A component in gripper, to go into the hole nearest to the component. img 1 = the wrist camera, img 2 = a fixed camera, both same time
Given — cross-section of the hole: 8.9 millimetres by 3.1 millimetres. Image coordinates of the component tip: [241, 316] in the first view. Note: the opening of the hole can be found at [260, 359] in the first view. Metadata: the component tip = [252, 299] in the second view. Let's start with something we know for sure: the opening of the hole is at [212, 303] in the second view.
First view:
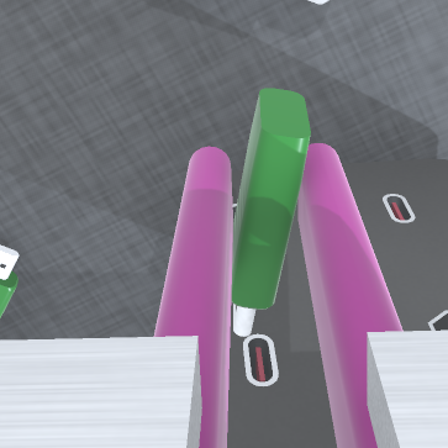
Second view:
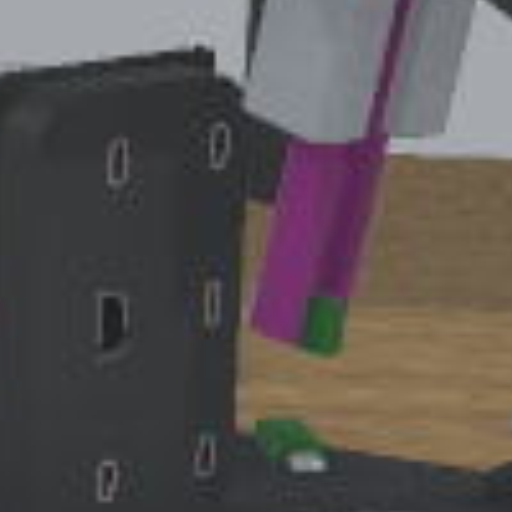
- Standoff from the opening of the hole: 10.7 mm
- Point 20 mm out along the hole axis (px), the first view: [257, 246]
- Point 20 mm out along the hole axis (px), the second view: [271, 322]
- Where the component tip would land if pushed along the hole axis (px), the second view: [221, 289]
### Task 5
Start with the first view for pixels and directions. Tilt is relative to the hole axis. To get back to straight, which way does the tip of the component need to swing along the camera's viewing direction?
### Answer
Toward the camera
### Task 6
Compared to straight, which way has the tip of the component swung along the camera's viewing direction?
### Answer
Away from the camera
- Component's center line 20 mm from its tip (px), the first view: [266, 196]
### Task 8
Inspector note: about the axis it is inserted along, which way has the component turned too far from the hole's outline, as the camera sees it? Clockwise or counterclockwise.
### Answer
clockwise
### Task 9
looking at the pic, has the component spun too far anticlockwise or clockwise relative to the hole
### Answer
clockwise
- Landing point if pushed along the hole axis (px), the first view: [243, 375]
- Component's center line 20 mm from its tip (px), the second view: [301, 317]
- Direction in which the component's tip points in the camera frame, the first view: [-0.15, 0.91, 0.39]
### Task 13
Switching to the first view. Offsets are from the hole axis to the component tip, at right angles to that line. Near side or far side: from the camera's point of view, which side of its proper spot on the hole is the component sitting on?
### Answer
Near side
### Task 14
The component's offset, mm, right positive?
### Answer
-2.5 mm
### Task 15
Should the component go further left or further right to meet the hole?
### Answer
right
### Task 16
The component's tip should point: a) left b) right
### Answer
b
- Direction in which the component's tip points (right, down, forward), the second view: [-0.51, -0.25, 0.82]
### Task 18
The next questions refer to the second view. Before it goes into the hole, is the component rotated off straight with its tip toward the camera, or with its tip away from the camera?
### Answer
It's rotated with its tip away from the camera.
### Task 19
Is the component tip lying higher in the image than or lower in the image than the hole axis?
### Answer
Higher
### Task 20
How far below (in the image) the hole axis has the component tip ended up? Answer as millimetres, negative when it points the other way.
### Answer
-3.8
